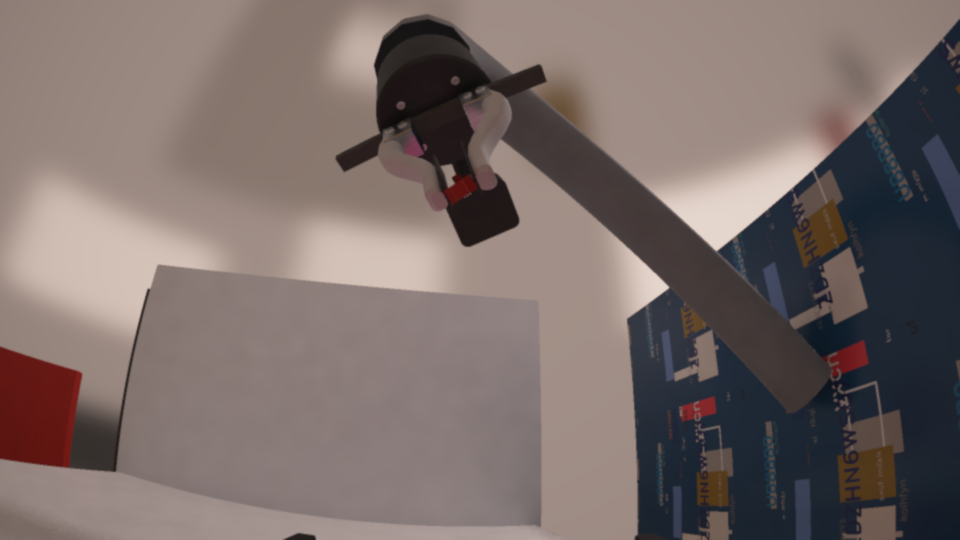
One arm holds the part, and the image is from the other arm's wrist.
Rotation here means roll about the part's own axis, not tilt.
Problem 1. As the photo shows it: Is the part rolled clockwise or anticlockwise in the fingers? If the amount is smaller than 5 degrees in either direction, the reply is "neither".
anticlockwise

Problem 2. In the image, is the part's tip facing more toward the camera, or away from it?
toward
